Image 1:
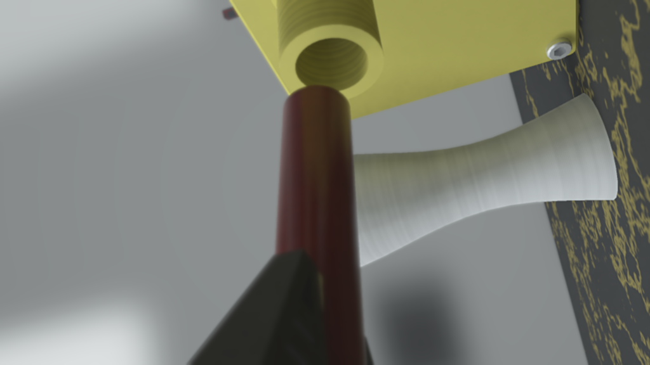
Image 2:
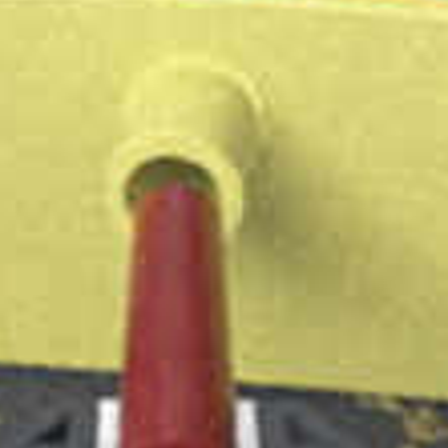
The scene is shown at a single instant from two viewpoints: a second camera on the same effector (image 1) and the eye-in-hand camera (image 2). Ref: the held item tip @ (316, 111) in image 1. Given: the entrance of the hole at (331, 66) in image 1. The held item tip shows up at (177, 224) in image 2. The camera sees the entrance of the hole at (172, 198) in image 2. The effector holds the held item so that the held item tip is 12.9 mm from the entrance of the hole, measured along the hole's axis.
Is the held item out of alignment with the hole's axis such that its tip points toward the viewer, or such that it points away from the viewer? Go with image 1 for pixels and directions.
Away
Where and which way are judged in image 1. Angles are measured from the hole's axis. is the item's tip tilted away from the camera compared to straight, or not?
yes
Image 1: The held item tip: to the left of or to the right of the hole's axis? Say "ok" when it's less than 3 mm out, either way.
Left
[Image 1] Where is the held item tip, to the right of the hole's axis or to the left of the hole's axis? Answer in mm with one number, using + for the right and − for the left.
-4
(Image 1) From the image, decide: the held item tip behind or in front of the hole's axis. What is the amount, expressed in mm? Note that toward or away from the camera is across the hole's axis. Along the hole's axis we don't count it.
In front, 2 mm
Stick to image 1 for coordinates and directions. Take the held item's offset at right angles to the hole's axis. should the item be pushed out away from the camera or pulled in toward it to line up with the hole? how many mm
pushed out away from the camera, 2 mm
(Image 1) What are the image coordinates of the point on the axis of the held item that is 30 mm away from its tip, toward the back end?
(317, 245)
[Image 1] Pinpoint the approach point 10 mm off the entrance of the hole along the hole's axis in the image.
(336, 103)
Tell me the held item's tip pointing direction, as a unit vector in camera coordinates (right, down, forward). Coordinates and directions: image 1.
[-0.01, -0.75, 0.66]
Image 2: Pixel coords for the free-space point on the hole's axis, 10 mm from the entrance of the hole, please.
(162, 233)
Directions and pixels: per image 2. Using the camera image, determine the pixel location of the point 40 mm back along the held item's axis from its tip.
(177, 407)
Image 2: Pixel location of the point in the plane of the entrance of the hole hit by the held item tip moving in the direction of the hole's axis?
(189, 180)
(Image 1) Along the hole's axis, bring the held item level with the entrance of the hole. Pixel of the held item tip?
(312, 62)
